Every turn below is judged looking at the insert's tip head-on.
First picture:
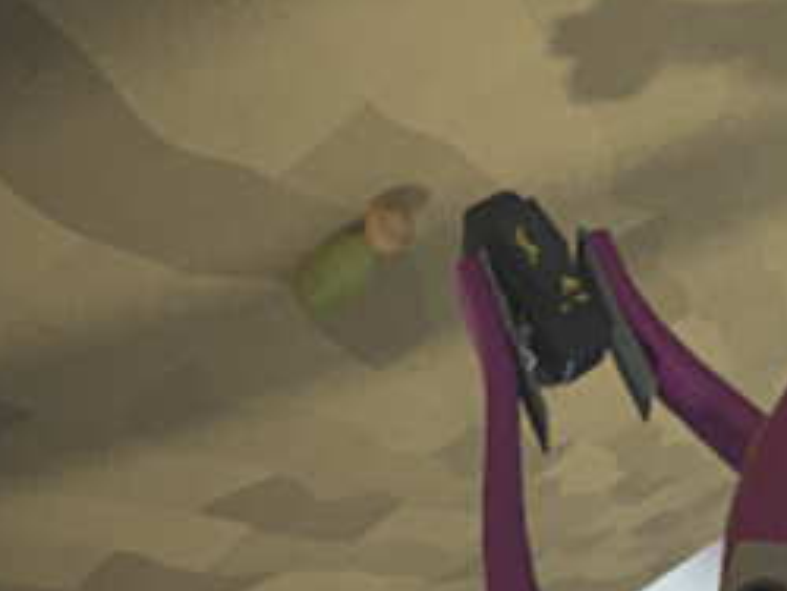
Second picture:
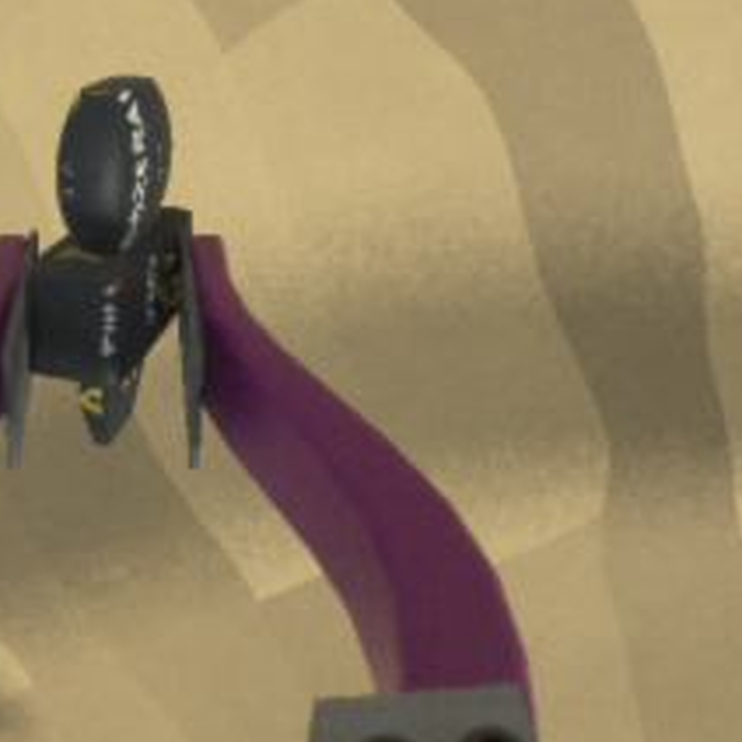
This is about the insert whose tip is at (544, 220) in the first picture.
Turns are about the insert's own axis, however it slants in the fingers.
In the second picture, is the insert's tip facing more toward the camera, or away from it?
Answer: Away
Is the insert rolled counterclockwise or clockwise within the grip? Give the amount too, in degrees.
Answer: Counterclockwise, 17 degrees
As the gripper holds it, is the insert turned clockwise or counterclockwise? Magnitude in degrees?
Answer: Counterclockwise, 17 degrees
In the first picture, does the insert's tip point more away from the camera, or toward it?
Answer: Toward
